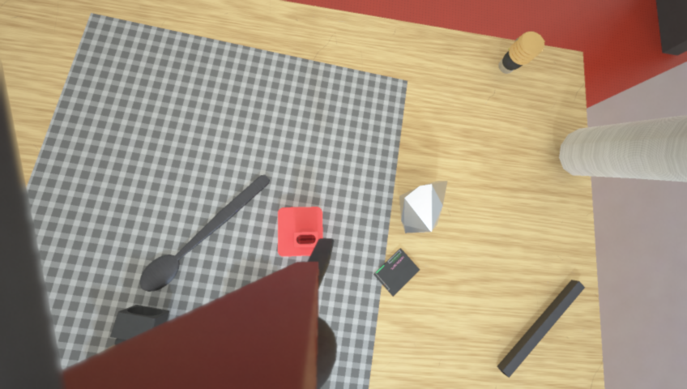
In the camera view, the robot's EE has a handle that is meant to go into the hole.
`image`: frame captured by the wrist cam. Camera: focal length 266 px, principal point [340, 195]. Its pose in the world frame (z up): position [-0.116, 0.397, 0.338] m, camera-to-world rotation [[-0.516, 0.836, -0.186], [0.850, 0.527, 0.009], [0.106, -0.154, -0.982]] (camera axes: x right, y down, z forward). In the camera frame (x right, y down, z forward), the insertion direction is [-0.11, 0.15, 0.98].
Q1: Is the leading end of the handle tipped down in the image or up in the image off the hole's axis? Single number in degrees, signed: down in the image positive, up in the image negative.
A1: -12
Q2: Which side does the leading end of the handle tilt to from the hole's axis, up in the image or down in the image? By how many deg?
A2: Up, 12°
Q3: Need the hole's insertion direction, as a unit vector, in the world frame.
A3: [0.00, 0.00, -1.00]
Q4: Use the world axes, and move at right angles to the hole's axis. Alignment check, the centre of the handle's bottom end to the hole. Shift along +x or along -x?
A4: +x
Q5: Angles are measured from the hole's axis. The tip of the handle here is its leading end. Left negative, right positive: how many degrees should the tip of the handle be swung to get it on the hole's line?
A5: -7°
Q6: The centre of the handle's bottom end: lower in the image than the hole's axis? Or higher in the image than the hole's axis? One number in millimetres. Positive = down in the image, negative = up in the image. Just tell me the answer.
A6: +0.3
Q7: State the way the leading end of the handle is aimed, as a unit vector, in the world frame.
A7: [-0.24, 0.00, -0.97]
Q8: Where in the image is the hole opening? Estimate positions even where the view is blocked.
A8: [306, 239]
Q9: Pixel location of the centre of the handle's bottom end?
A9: [326, 240]
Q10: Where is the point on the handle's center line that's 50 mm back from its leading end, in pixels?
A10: [320, 257]
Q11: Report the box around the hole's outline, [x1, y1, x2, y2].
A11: [296, 234, 315, 244]
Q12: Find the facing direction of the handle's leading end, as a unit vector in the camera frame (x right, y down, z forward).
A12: [0.02, -0.05, 1.00]
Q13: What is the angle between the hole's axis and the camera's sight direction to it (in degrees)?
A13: 1°
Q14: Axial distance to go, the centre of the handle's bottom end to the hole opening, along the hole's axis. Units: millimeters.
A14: Hard to tell from nearly end-on: probably 23 to 48 mm. A side view would settle it.
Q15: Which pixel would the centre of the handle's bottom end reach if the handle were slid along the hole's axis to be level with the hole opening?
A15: [324, 239]
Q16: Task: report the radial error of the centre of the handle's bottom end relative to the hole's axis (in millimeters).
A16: 16.8 mm
